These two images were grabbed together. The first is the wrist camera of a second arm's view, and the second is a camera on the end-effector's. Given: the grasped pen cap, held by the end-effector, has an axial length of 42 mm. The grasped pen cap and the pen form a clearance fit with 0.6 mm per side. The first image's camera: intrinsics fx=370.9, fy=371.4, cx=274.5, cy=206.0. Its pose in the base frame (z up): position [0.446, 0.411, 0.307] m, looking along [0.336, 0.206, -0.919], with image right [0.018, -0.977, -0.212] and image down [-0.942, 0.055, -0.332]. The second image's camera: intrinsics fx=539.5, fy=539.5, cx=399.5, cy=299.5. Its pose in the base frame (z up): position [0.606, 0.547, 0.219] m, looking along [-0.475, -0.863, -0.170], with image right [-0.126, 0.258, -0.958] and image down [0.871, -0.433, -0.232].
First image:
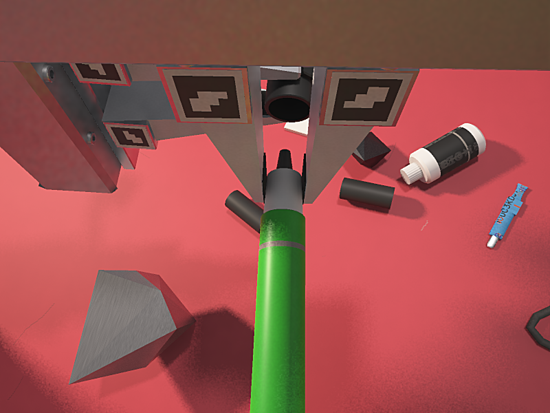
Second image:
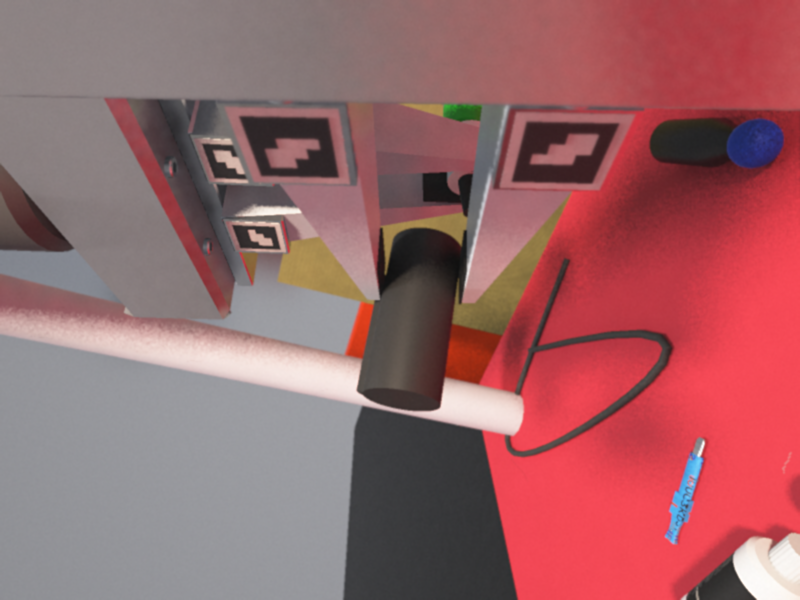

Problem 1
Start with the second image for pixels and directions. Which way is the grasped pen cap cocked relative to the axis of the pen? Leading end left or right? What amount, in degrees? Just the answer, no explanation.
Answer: right, 7°

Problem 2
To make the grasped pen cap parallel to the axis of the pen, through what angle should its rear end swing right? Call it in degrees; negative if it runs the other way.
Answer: 7

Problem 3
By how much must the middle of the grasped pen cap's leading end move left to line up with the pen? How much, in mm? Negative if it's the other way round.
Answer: -11.6

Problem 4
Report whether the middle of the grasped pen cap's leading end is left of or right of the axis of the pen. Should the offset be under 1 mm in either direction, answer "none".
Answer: left

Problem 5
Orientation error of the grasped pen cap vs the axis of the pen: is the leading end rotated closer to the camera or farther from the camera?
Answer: closer
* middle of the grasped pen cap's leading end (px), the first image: [289, 109]
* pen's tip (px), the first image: [285, 152]
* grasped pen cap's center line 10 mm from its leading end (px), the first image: [291, 86]
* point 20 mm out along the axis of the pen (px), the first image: [286, 110]
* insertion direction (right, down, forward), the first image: [-0.04, 0.91, -0.41]
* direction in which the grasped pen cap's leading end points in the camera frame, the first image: [-0.08, 0.95, -0.30]
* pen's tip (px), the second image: [470, 213]
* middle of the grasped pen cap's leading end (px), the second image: [427, 246]
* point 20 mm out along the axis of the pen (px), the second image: [472, 277]
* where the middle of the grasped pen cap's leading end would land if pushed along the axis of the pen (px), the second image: [428, 212]
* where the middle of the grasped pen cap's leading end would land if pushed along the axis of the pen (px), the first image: [288, 134]

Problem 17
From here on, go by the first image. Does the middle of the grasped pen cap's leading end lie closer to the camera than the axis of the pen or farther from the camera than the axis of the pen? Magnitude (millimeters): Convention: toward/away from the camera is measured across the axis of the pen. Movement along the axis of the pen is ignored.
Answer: closer, 11.6 mm

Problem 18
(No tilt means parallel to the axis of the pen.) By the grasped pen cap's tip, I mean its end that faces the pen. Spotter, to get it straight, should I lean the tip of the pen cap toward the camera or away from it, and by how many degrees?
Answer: Toward the camera, 7°
